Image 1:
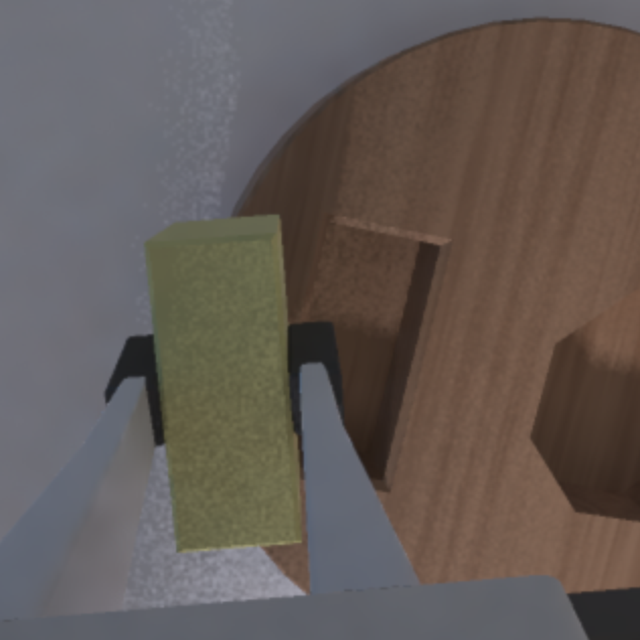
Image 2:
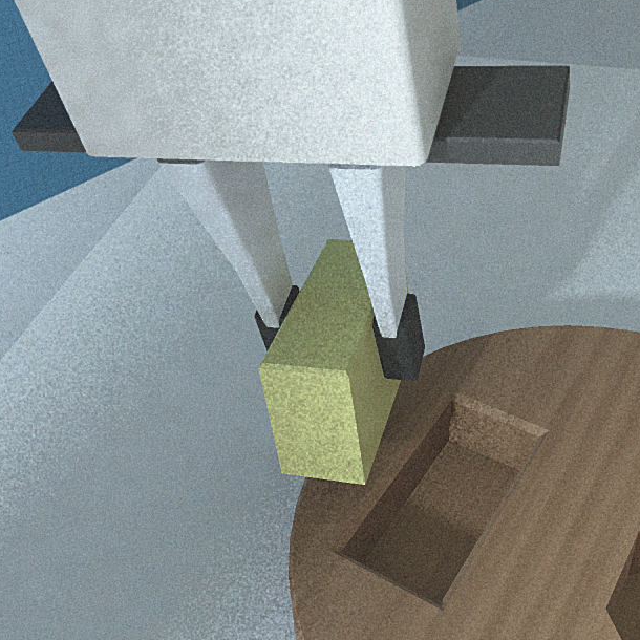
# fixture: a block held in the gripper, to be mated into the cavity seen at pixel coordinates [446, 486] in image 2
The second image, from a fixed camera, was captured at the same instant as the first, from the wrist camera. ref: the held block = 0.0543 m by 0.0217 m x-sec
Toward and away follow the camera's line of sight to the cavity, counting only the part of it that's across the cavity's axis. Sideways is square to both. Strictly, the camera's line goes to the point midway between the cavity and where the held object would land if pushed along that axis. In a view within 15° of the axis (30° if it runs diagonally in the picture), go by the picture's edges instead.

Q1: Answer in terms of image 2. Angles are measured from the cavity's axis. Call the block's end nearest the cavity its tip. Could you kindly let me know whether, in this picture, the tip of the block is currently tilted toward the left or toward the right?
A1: The tip is tilted toward the right.

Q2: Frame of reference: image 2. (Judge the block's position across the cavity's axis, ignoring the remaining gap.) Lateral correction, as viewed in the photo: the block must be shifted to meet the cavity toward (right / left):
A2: Right

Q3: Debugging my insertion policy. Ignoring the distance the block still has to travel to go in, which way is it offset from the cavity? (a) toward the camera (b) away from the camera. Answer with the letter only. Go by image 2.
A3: b

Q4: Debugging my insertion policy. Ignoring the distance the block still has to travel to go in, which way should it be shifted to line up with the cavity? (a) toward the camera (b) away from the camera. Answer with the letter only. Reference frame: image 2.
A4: a

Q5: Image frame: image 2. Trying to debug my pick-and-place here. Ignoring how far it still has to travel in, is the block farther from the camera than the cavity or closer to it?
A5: Farther

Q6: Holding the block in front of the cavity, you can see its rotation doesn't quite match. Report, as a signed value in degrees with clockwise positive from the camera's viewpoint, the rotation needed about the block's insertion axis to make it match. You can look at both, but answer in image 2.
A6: +17 degrees

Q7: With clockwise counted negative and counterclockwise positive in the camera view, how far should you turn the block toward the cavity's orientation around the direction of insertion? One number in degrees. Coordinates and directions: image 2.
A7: -17°

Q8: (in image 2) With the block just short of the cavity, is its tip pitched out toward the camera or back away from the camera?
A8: Out toward the camera

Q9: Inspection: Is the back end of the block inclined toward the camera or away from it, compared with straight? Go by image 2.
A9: The back end is inclined 3° away from the camera.
